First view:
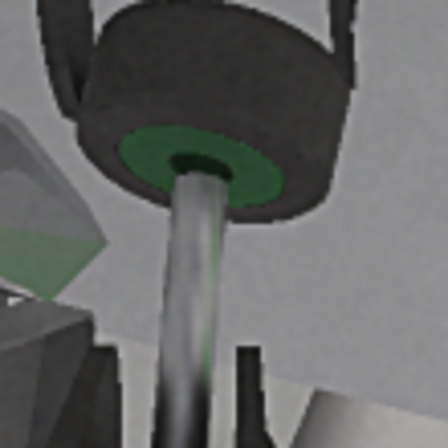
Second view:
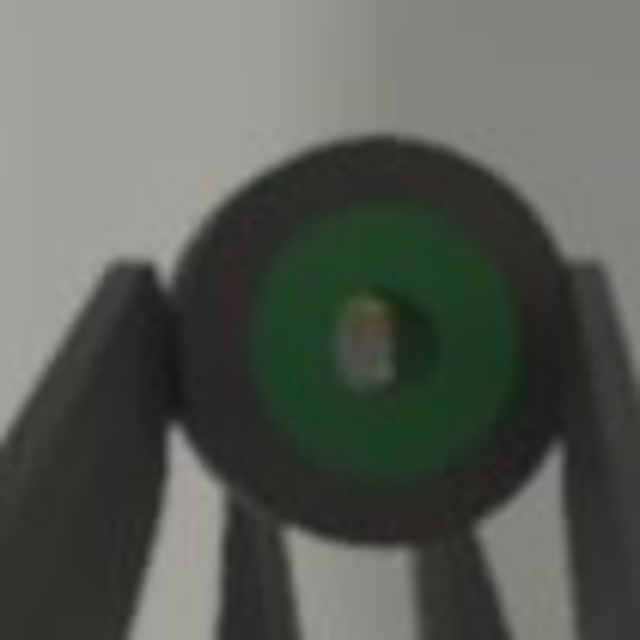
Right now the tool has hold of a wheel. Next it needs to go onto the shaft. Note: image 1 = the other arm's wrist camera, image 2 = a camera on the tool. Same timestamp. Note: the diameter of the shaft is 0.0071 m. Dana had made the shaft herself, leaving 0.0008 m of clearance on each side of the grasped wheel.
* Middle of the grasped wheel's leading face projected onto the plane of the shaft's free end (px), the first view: (199, 187)
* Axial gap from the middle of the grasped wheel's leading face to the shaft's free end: 3 mm
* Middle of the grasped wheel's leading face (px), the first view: (200, 168)
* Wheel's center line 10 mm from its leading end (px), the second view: (376, 343)
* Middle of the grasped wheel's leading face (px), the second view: (350, 344)
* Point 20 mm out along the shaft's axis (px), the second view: (369, 354)
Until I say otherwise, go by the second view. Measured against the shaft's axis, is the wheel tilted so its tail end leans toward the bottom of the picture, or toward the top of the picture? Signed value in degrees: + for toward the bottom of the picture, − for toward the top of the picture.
-1
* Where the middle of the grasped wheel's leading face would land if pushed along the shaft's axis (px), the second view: (348, 344)
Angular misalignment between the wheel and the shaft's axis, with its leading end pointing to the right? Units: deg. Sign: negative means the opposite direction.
-8
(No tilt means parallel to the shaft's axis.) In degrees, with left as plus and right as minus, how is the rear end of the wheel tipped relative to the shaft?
-8°
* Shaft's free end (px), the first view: (200, 185)
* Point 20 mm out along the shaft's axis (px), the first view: (212, 42)
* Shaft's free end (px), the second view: (350, 350)
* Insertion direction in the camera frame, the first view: [-0.07, 0.98, -0.20]
